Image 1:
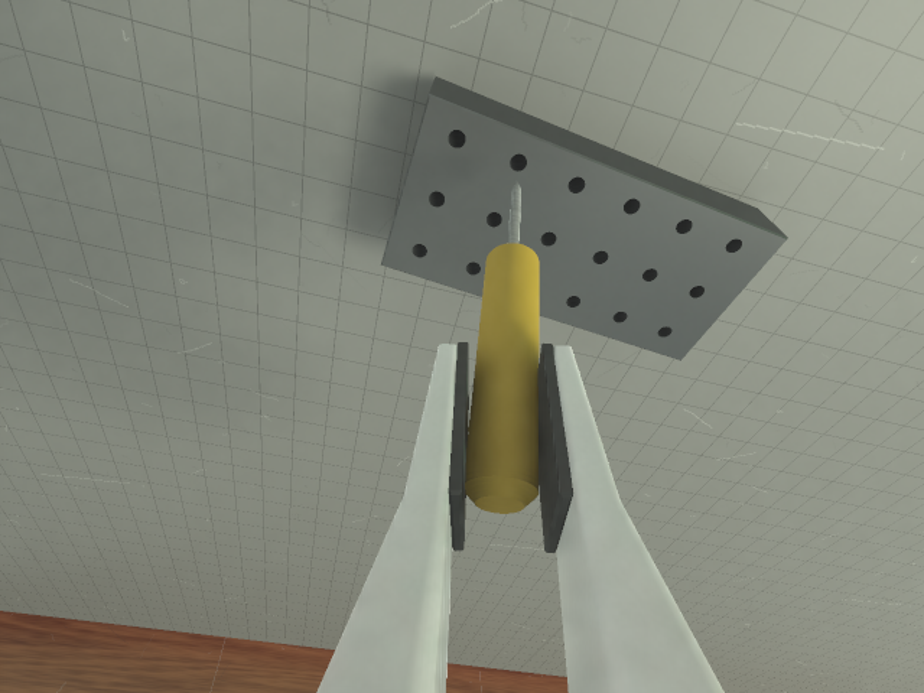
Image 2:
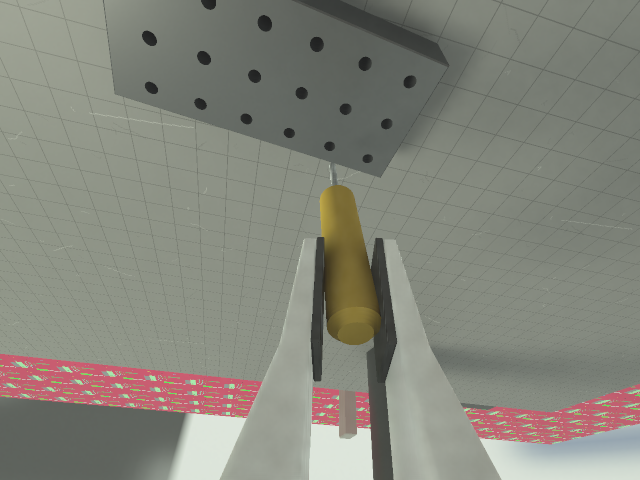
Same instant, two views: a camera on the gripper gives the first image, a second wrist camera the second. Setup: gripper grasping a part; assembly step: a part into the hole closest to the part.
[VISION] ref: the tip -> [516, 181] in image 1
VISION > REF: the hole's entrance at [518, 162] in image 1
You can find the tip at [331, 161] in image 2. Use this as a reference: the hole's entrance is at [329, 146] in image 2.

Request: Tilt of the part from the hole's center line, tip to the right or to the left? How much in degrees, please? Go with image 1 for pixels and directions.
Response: right, 6°
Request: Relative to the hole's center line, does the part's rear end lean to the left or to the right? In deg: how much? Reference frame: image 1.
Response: left, 6°
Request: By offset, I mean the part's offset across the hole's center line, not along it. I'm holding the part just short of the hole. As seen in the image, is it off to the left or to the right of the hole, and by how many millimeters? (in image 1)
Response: To the left, 1 mm
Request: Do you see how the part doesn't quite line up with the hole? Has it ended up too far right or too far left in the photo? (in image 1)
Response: It's ended up too far left.
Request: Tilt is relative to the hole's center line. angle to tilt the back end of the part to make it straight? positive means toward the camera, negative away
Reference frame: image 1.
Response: +11°
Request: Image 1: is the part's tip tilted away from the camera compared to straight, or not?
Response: no
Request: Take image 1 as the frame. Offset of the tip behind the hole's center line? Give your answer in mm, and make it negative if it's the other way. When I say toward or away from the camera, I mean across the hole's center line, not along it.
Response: 0
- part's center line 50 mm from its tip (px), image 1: [508, 339]
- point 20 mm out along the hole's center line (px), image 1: [523, 192]
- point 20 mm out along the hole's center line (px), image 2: [328, 177]
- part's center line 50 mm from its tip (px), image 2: [342, 239]
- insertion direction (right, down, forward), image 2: [0.02, -0.75, 0.66]
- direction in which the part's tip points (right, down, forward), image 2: [-0.04, -0.60, 0.80]
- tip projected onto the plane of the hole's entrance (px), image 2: [332, 144]
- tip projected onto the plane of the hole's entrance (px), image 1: [514, 165]
